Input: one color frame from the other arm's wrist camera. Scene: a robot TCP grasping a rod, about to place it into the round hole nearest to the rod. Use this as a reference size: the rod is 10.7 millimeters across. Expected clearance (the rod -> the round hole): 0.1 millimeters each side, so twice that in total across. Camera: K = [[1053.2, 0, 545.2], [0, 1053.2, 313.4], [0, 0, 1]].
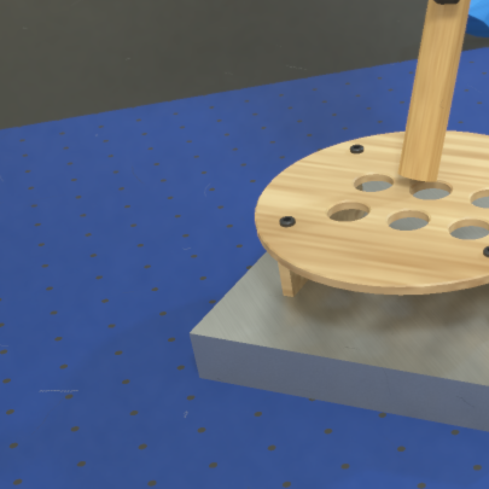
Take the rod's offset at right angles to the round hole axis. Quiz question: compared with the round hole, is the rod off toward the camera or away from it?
Away from it

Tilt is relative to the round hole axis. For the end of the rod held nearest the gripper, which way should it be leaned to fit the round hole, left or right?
left

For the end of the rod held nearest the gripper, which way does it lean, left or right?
right

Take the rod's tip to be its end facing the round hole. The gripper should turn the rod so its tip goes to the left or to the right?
So the tip goes to the right.

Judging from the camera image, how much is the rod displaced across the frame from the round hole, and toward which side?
3.5 mm toward the left

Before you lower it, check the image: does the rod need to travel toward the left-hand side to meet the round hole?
No

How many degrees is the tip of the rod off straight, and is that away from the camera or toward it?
18°, toward the camera

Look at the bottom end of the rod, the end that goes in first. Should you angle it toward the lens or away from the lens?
away
